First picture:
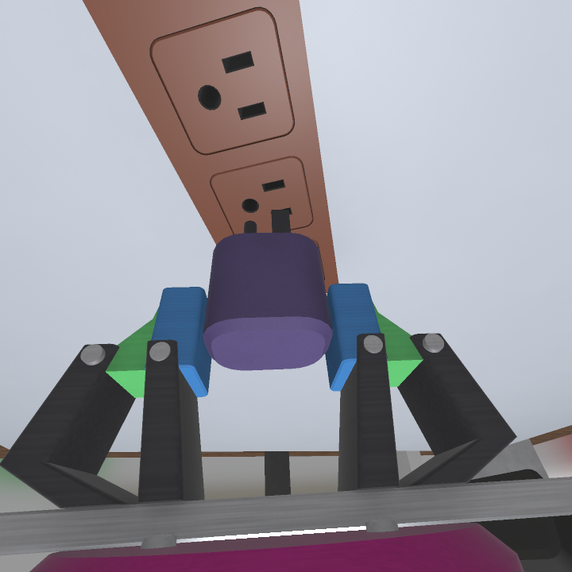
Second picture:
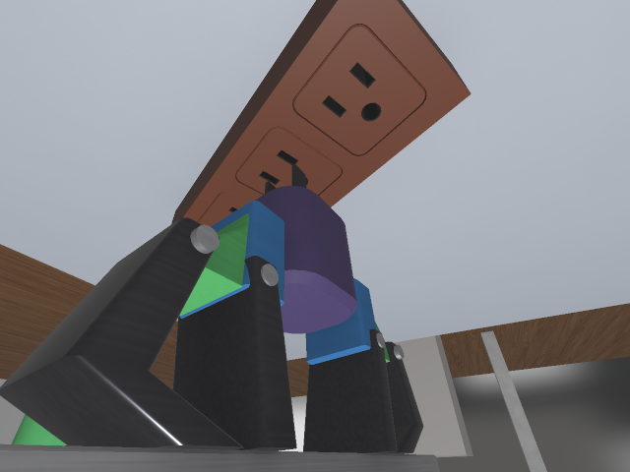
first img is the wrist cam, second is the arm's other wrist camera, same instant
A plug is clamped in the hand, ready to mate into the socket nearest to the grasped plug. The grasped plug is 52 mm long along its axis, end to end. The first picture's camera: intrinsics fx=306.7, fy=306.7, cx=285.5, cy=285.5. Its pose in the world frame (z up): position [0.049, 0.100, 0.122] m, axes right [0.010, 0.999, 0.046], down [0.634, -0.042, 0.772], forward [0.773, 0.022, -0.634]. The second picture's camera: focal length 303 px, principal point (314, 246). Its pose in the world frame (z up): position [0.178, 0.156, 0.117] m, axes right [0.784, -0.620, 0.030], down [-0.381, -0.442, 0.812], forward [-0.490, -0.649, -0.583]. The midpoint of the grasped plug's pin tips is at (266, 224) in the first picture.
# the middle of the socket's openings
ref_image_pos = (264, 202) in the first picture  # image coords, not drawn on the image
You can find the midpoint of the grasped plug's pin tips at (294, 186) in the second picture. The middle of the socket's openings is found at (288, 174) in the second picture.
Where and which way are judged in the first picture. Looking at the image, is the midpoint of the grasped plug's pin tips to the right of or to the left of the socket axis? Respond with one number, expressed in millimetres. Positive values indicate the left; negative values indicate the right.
-0.4
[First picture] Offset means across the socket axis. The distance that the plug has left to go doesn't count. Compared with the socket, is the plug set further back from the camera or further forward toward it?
Further back
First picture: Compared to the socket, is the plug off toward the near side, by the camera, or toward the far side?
Toward the far side, 3.1 mm.
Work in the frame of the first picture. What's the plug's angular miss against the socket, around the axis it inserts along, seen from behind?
14 degrees clockwise
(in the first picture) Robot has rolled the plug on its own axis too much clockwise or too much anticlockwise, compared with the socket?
clockwise
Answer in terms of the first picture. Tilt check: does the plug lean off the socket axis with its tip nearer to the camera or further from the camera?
nearer
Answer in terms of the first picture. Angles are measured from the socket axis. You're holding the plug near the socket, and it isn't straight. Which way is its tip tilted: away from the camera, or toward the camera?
toward
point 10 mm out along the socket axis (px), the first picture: (264, 219)
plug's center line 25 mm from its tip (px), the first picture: (267, 275)
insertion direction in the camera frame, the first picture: [-0.05, -0.77, 0.63]
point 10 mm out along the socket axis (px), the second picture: (288, 192)
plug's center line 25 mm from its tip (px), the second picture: (295, 236)
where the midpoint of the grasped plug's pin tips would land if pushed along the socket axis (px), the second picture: (294, 170)
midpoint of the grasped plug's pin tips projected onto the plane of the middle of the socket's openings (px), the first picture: (265, 209)
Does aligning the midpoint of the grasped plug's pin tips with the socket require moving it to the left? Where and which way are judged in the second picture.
yes
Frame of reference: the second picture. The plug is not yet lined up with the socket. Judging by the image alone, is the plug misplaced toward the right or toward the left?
Toward the right
